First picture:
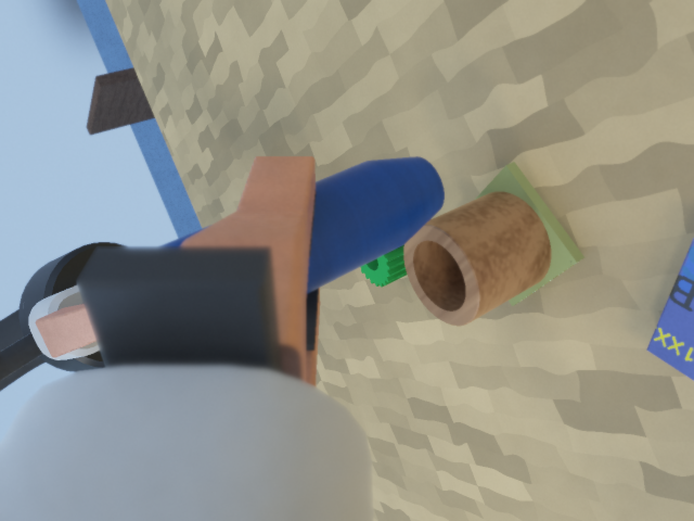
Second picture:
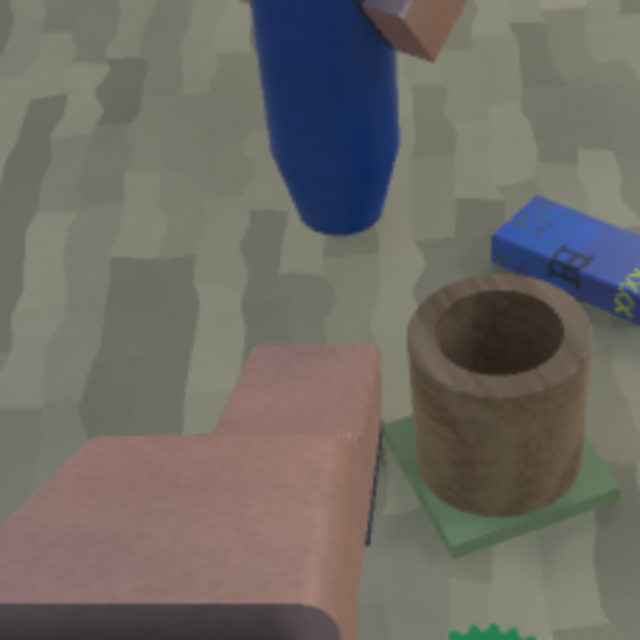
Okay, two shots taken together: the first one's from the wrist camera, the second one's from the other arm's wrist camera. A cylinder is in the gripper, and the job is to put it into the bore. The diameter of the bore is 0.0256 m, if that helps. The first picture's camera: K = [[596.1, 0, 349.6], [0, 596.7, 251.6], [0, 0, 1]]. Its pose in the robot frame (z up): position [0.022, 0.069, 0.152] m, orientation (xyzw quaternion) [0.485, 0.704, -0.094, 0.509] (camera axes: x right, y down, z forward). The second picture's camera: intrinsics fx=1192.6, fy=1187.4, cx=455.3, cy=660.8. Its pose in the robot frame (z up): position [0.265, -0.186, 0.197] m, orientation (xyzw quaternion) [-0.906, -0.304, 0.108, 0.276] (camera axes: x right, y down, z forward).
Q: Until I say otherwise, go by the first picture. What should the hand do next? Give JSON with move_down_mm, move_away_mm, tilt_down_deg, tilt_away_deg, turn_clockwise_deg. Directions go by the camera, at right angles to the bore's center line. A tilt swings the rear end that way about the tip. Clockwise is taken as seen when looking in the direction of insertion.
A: {"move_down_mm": 27.2, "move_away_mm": 29.6, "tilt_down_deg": -2, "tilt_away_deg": -2, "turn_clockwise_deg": 0}
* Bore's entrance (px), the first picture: [438, 276]
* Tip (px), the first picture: [423, 185]
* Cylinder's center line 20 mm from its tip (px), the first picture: [367, 211]
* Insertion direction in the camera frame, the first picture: [0.81, -0.36, 0.46]
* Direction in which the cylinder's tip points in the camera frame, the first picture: [0.81, -0.39, 0.44]
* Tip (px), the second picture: [340, 209]
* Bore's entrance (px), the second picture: [499, 331]
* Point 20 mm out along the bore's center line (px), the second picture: [499, 245]
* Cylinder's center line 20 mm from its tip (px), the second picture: [332, 117]
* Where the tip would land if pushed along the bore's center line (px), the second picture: [346, 256]
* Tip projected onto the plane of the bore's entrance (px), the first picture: [453, 173]
